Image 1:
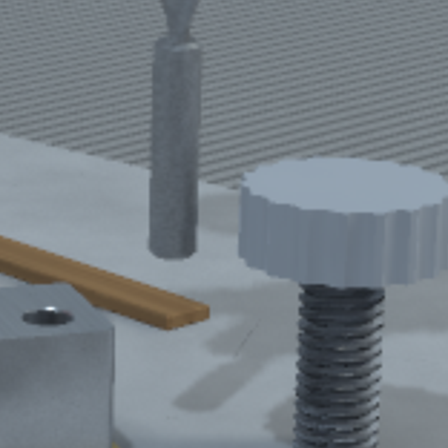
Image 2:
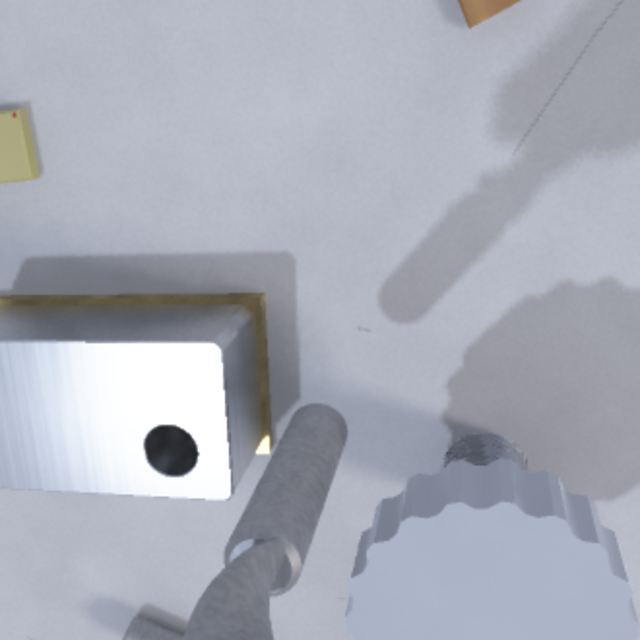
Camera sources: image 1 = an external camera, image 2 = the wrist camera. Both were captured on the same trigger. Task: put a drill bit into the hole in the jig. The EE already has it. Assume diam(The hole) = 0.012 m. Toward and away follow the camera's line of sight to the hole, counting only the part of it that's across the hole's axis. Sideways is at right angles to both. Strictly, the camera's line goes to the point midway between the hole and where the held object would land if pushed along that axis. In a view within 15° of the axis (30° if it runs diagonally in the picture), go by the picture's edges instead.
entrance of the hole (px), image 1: (47, 317)
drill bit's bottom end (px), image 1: (172, 254)
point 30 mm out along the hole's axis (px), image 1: (49, 189)
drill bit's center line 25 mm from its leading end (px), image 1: (175, 150)
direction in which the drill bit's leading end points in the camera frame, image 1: [-0.01, 0.96, 0.29]
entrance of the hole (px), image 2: (170, 451)
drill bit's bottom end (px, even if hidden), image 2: (319, 428)
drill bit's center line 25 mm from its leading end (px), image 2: (294, 486)
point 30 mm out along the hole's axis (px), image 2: (120, 516)
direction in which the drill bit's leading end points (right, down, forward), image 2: [0.26, -0.39, 0.88]
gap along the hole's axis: 9.3 mm
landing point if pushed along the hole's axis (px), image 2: (326, 411)
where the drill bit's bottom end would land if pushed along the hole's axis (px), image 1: (171, 292)

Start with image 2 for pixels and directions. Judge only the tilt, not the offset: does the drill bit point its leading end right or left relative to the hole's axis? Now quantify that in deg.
0°

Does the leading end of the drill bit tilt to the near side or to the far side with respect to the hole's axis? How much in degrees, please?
0°

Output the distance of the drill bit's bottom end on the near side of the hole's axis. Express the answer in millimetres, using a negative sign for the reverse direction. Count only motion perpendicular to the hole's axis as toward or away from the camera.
+26.3
